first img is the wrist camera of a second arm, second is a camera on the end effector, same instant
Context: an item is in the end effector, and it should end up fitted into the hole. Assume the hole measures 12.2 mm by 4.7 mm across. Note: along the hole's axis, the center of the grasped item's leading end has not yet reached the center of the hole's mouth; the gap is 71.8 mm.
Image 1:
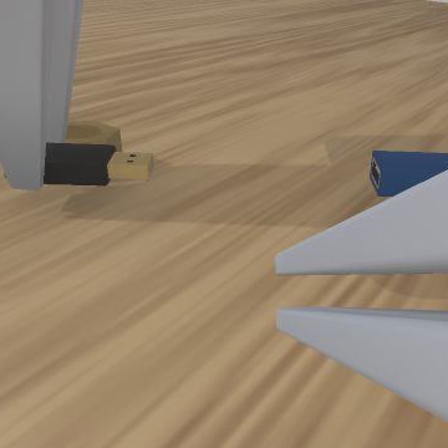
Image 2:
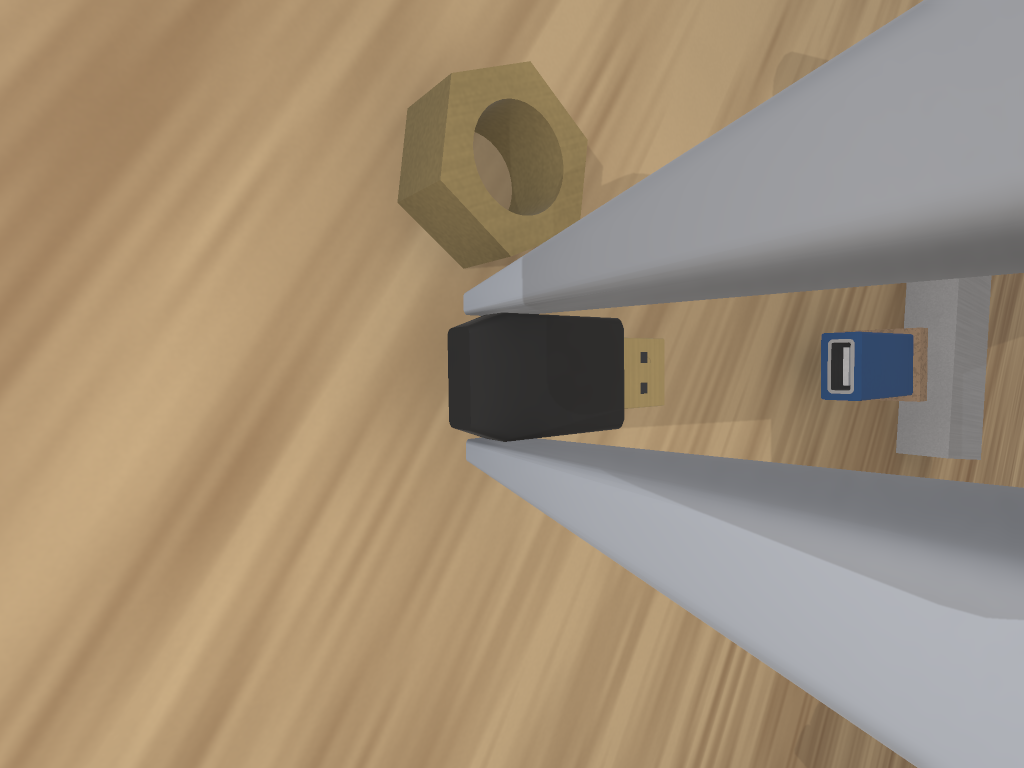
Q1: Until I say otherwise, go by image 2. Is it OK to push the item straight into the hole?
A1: Yes. It's lined up and straight, so push it straight in.
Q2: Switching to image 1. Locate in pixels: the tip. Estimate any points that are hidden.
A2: [151, 166]
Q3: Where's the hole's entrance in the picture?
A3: [375, 172]
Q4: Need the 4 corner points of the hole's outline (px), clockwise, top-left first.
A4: [373, 159], [379, 172], [378, 186], [371, 173]
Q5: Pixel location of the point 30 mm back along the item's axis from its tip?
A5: [50, 163]
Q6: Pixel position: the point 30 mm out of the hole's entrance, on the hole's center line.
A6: [284, 169]
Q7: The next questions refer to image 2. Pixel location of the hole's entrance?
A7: [840, 366]
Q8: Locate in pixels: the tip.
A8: [655, 372]
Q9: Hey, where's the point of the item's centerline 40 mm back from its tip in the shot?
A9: [467, 378]
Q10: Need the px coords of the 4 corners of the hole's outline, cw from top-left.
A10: [831, 342], [850, 342], [850, 390], [831, 390]
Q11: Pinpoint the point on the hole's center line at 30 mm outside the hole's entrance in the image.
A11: [778, 368]
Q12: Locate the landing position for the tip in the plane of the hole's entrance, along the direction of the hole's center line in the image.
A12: [840, 366]
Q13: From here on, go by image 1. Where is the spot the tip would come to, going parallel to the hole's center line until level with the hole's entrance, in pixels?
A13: [375, 173]
